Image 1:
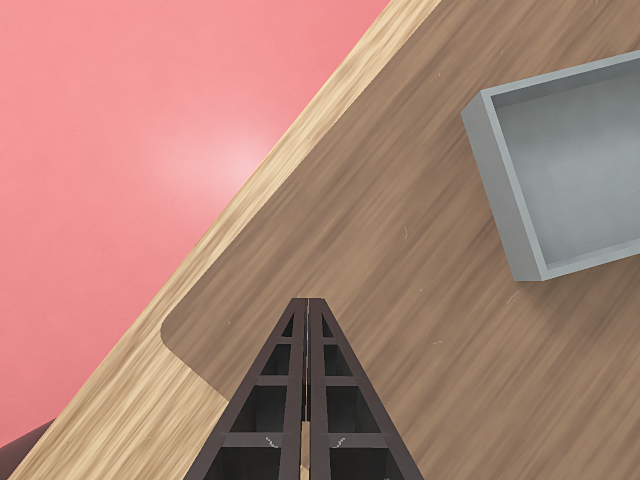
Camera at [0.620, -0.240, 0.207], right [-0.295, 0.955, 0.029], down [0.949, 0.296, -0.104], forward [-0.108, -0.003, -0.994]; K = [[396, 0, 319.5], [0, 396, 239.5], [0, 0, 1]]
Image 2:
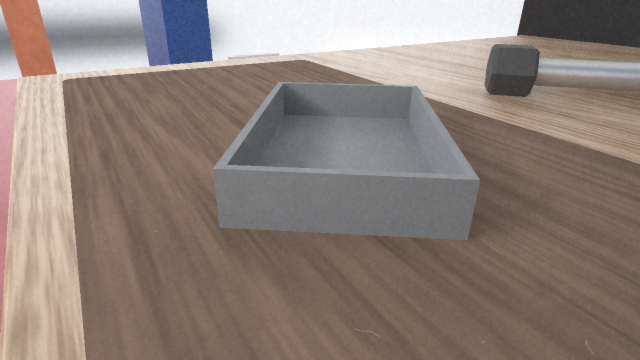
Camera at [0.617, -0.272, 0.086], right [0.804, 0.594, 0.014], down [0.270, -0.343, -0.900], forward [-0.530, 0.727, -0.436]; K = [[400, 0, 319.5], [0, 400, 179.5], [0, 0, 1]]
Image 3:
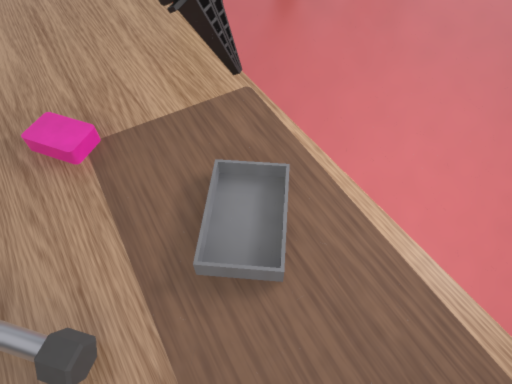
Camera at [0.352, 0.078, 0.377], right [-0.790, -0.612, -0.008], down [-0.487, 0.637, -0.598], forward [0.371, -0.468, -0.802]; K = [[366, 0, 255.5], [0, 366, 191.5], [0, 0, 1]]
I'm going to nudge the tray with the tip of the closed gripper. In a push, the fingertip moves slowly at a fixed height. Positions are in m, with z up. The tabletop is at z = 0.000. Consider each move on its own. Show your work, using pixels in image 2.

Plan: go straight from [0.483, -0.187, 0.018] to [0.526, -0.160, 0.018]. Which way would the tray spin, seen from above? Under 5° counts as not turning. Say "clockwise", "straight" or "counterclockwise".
Center of mass: [344, 146]
Path: [176, 168] to [299, 174]
Looking along the push, its line passes 0.060 m right of the center of mass.
Pushing on the right turns it counterclockwise.
Answer: counterclockwise

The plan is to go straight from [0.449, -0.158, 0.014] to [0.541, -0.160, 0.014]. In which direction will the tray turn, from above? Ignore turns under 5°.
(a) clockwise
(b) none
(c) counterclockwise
Center of mass: [344, 146]
Path: [185, 140] to [330, 194]
Looking along the push, its line passes 0.059 m right of the center of mass.
Pushing on the right turns it counterclockwise.
Answer: c

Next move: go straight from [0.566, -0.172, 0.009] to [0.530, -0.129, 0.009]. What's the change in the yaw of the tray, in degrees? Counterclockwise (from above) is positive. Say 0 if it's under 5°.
Center of mass: [344, 146]
Path: [371, 243] to [350, 172]
Looking along the push, its line passes 0.001 m left of the center of mass.
That leaves almost no lever to turn it.
Answer: 0
